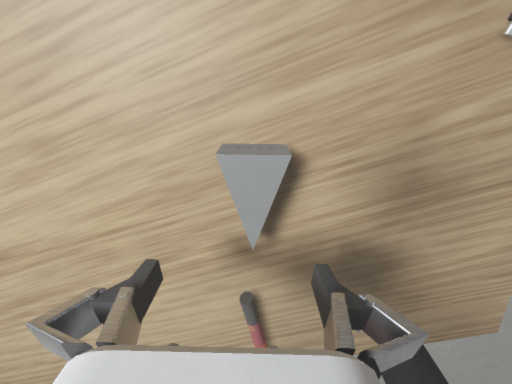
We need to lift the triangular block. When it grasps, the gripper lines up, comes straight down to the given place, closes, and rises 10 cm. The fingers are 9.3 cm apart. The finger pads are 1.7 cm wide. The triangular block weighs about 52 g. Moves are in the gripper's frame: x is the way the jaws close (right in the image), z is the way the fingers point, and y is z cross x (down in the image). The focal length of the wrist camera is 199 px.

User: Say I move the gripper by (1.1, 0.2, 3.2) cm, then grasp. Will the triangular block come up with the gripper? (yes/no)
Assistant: no

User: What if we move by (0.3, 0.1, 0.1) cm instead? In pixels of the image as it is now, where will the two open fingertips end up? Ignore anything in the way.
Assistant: (167, 269) and (317, 273)
